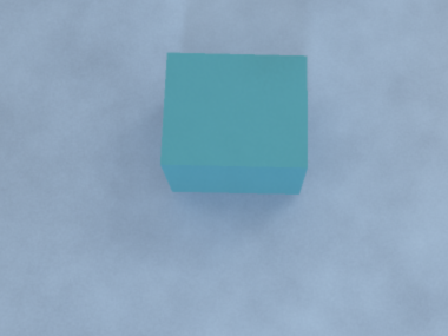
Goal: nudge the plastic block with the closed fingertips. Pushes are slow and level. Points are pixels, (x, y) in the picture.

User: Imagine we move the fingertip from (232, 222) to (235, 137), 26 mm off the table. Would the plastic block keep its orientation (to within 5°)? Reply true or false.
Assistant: true

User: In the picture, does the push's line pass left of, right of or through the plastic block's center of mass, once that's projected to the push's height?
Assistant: Through it

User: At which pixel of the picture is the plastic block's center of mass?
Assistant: (236, 127)
